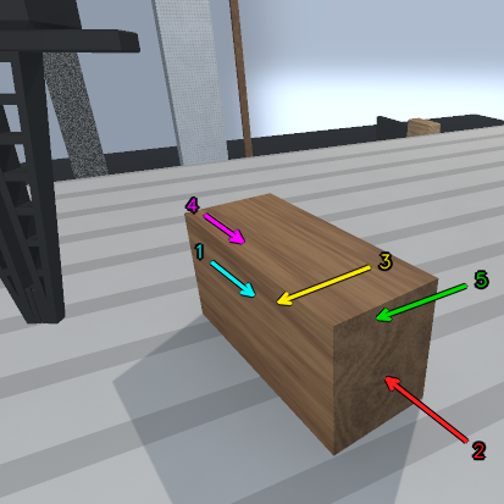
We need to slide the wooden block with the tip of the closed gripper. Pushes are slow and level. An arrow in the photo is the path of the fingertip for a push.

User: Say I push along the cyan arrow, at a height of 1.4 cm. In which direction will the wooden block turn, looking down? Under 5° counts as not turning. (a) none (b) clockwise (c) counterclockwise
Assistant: a
